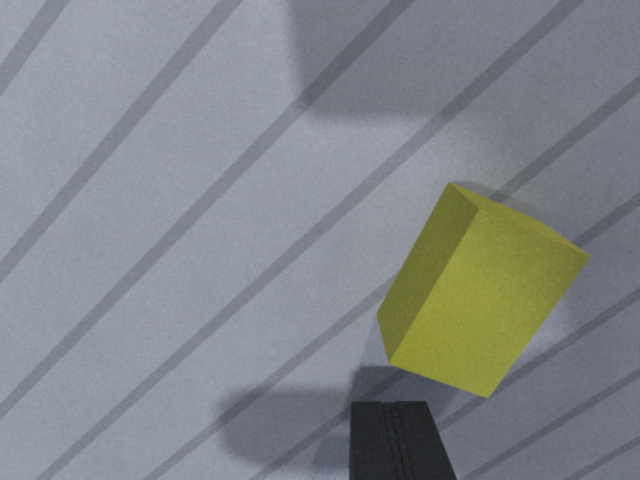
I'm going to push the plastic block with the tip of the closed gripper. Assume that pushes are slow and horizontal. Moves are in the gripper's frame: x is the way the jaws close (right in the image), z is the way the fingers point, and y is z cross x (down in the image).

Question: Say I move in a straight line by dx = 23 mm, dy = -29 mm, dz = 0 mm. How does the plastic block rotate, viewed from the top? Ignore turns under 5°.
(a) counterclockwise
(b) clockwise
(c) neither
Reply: a

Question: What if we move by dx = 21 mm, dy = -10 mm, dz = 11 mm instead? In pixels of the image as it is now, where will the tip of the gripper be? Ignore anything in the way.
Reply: [456, 379]

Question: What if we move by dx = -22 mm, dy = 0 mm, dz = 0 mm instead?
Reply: [303, 436]
